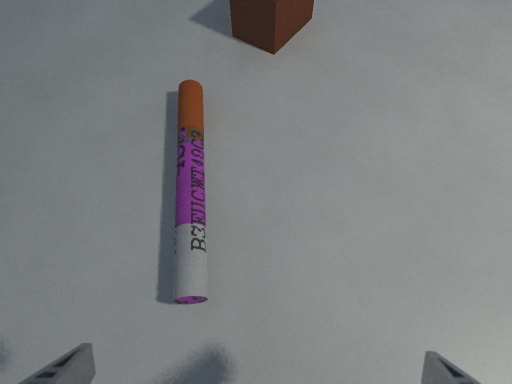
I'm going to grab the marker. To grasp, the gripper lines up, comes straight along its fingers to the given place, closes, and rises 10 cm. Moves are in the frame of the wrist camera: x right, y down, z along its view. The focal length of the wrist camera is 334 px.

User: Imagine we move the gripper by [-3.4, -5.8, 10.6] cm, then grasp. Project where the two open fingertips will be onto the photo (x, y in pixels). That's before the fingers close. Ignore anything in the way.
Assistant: [123, 168] and [271, 169]

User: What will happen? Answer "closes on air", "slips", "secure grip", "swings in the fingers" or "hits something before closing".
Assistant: secure grip

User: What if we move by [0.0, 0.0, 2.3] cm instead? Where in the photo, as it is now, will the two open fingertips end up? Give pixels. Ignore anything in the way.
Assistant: [127, 324] and [388, 330]
